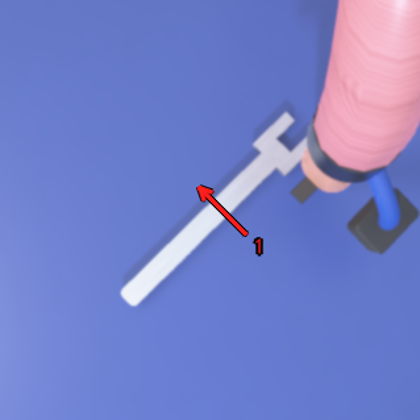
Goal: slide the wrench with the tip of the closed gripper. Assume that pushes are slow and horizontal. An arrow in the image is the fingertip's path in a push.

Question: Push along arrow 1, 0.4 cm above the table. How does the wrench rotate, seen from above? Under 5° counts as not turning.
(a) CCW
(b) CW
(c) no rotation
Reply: b
